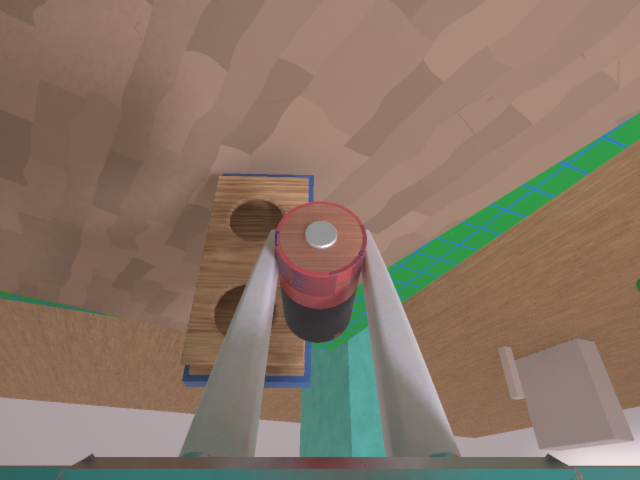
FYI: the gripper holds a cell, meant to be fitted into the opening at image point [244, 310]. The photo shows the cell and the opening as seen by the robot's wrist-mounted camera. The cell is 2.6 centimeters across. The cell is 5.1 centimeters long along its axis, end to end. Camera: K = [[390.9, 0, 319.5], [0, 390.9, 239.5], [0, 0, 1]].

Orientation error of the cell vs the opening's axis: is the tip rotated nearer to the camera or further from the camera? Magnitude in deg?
0 deg
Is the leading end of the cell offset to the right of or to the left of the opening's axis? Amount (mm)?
Right, 29.0 mm
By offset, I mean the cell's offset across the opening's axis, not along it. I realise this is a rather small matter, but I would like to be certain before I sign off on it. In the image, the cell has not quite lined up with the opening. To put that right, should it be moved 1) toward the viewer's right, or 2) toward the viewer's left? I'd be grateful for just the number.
2
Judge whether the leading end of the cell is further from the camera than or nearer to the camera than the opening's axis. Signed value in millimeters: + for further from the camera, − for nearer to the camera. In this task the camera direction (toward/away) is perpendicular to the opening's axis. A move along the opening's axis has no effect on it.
-13.1
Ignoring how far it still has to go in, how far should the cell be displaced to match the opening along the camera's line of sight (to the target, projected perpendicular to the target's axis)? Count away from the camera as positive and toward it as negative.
+13.1 mm
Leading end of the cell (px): [317, 310]
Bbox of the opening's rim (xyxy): [213, 282, 275, 339]
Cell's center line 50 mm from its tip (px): [321, 235]
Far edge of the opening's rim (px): [242, 283]
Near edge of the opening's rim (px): [247, 339]
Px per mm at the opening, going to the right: 2.4
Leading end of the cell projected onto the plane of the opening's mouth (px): [316, 327]
